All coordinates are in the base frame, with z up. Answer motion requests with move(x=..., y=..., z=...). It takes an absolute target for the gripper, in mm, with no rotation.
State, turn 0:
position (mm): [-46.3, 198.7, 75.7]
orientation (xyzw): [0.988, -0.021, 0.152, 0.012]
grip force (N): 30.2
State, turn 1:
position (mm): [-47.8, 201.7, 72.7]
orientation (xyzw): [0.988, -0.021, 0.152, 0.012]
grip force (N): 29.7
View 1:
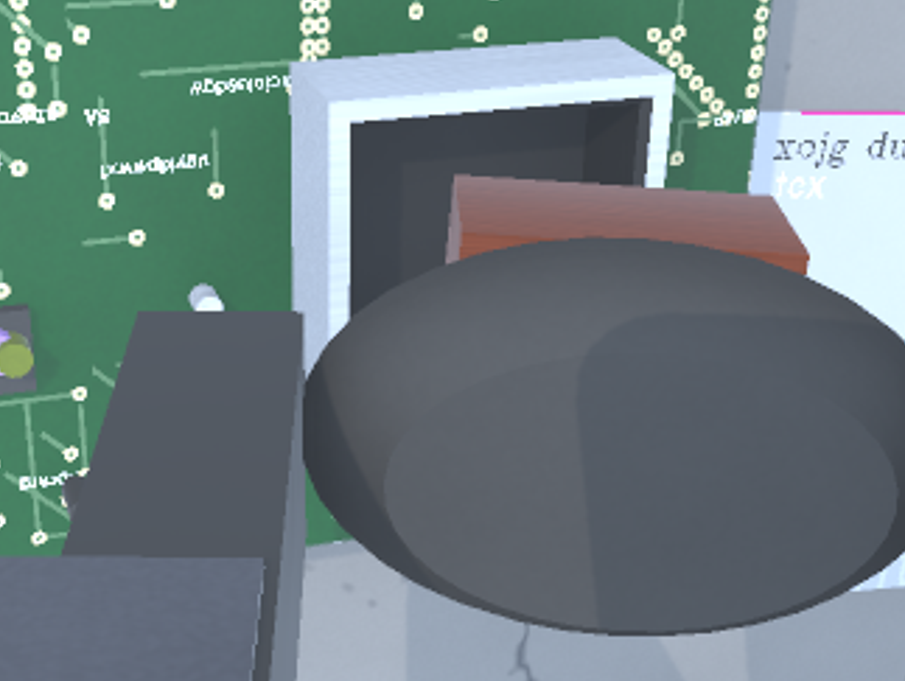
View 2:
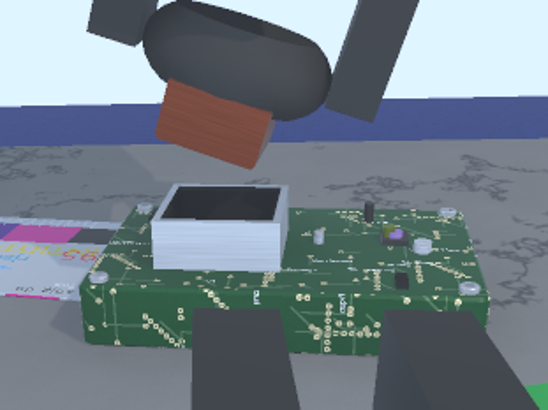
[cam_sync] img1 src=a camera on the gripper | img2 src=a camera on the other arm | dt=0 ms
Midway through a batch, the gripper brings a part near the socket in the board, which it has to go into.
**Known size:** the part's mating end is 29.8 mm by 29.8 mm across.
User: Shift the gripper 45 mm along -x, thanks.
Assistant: move(x=-92.8, y=201.7, z=72.7)
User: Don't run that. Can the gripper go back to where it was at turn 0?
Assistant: move(x=-46.3, y=198.7, z=75.7)
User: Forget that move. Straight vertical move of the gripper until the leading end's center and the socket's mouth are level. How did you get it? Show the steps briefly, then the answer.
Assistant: Now at [-47.8, 201.7, 72.7]
Move by [0.0, 0.0, -18.4]
x: -47.8 + 0.0 = -47.8
y: 201.7 + 0.0 = 201.7
z: 72.7 - 18.4 = 54.3
Answer: move(x=-47.8, y=201.7, z=54.3)
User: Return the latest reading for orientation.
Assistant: [0.988, -0.021, 0.152, 0.012]
